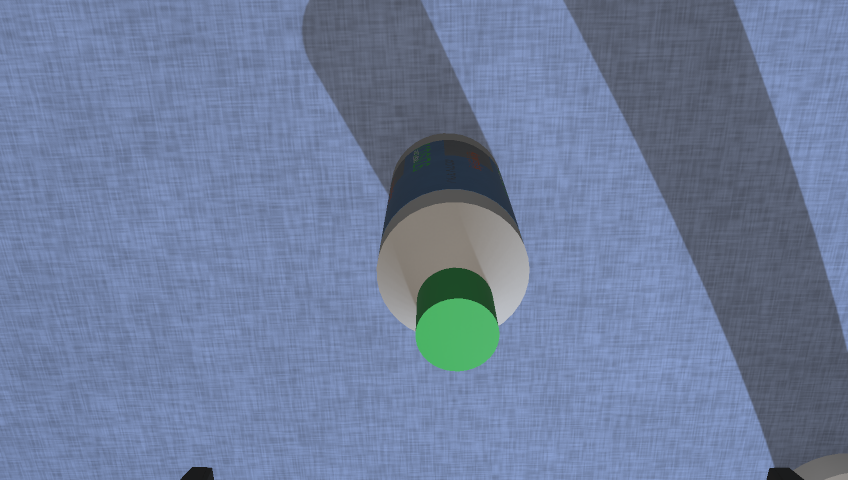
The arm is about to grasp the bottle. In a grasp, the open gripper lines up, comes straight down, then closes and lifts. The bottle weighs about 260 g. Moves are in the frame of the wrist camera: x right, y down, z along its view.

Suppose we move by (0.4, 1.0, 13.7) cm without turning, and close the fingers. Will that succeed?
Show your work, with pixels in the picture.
Open fingertips: (337, 375) and (590, 375)
Their height above the table: 13.8 cm
Way in: clear.
Between the pads: nothing. They close 1.3 cm to the side of it.
Answer: No.

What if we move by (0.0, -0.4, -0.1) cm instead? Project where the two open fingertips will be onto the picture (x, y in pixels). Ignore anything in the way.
(211, 455) and (770, 455)

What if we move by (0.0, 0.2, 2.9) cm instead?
(256, 440) and (696, 441)
